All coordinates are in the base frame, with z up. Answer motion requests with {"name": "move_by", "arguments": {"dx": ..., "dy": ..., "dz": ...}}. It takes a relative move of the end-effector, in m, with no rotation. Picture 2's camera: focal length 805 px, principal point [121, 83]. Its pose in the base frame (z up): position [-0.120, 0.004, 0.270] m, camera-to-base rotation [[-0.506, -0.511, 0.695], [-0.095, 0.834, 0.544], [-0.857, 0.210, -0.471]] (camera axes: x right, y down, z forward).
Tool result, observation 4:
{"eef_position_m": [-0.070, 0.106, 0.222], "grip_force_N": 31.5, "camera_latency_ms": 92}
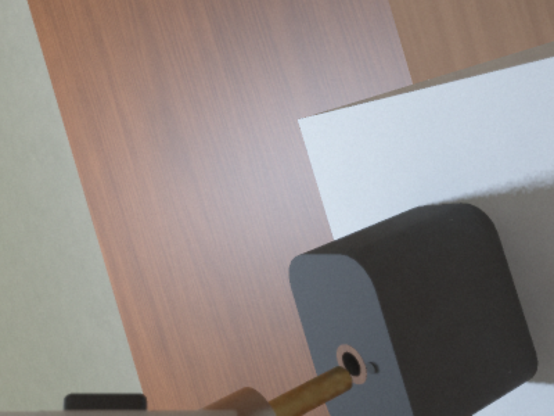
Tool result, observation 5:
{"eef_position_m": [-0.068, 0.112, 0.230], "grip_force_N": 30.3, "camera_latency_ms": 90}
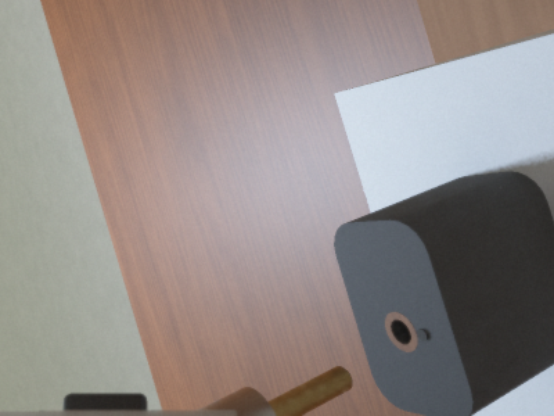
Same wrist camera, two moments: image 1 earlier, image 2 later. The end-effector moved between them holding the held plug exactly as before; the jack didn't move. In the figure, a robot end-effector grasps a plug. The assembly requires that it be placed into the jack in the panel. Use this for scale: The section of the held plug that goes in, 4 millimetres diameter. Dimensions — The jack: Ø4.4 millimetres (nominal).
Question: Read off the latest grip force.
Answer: 30.3 N
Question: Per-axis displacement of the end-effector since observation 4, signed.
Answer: [0.002, 0.006, 0.008]
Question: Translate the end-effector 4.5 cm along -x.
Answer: {"name": "move_by", "arguments": {"dx": -0.045, "dy": 0.000, "dz": 0.000}}
